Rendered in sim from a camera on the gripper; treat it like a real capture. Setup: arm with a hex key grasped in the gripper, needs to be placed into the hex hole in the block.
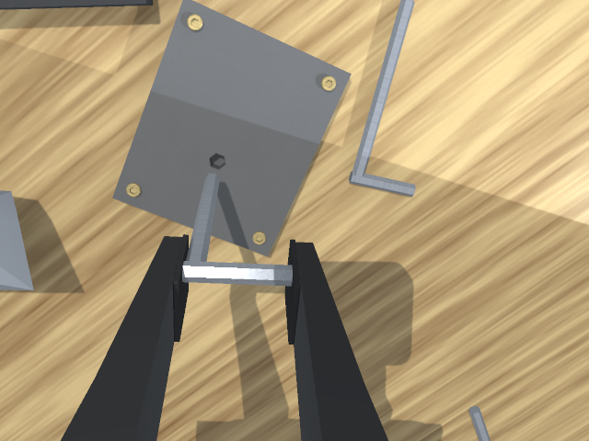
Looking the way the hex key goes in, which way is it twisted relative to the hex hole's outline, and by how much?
Counterclockwise, 20°
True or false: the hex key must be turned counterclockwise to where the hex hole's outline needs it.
False
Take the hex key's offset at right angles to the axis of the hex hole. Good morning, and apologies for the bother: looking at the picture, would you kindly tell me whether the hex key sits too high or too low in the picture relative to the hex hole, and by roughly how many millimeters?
Too low, by 3.0 mm
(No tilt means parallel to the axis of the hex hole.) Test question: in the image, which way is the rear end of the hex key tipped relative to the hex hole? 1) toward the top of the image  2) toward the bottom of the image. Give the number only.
2
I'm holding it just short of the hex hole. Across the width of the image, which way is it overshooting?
To the left.
